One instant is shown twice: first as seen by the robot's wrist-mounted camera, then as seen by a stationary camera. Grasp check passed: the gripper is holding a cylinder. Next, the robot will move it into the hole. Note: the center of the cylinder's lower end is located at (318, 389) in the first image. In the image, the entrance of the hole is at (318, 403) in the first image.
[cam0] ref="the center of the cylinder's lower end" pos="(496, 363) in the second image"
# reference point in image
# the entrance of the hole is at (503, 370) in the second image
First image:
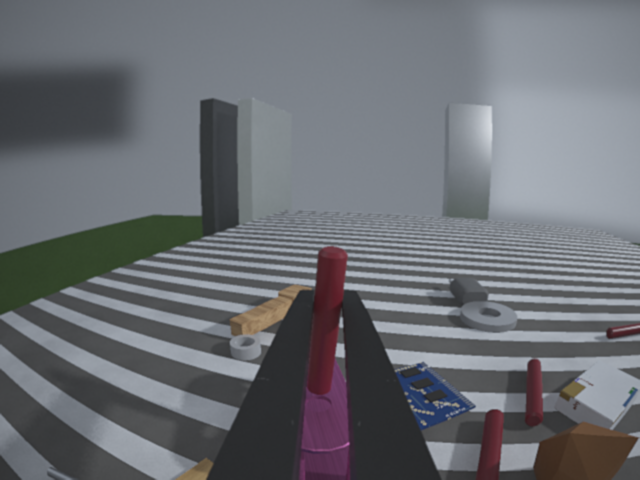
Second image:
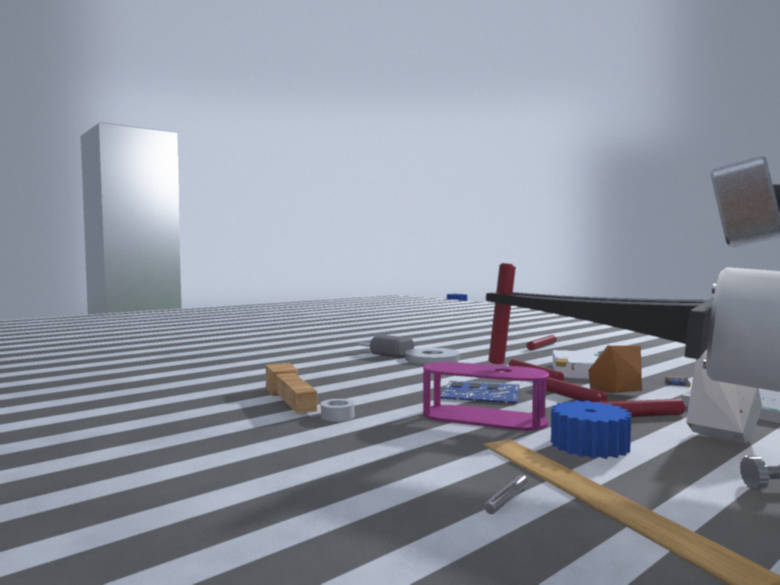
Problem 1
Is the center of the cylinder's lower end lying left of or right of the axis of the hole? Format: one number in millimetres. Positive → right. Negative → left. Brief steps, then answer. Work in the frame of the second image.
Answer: Tip at (496, 363), hole at (503, 370)
Gap along the axis ≈ 3.9 mm
Pushed straight in, it lands at (496, 369)
Its miss has a component of 7.5 px left
Scale that way ≈ 1.6 px/mm
Offset = 7.5 / 1.6 = 4.7 mm
Final answer: -4.7
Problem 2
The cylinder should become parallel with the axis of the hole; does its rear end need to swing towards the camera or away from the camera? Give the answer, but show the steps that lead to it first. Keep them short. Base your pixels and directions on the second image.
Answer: If it were straight, the cylinder would be seen about 79° from end-on
It's seen about 81° from end-on
Its rear end leans 81 - 79 = 2° away from the camera, so its tip points towards the camera
Final answer: towards
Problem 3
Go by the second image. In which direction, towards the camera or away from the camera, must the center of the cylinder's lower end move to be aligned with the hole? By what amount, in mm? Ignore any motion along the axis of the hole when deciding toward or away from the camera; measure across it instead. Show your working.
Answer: The second image: tip at (496, 363), hole at (503, 370)
The first image: tip at (318, 389), hole at (318, 403)
Let g be the gap along the axis, d the offset away from the second image's camera, and s the offset to the right in the second image
s ≈ -4.7 mm
In the second image it looks 4.3 mm out along the axis: 0.98 g + 0.2 d = 4.3
In the first image it looks 0.2 mm across the axis (right is positive): 0.92 d + 0.38 s = 0.2
Solving: g = 3.9 mm, d = 2.2 mm
Final answer: towards, 2.2 mm
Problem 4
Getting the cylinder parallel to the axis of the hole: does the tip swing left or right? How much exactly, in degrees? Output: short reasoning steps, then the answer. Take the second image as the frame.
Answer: Tip at (496, 363)
50 mm back along its center line: (505, 285)
If it were straight, that would be at (496, 285)
The difference has a component of 8.4 px right
At about 1.61 px/mm, that's 8.4 / 1.61 = 5.2 mm
Its rear end leans asin(5.2 / 50) = 6° that way, so its tip points left
Final answer: right, 6 degrees
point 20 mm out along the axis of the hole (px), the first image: (318, 365)
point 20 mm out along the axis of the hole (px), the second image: (503, 339)
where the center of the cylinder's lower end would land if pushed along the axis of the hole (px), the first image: (318, 396)
